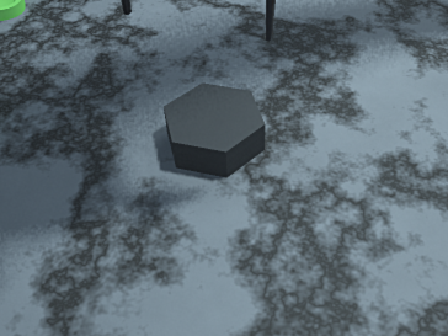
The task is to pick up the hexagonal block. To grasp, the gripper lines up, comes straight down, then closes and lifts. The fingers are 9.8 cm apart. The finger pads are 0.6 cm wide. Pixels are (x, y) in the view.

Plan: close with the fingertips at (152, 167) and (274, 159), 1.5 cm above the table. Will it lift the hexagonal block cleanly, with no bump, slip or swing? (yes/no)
no
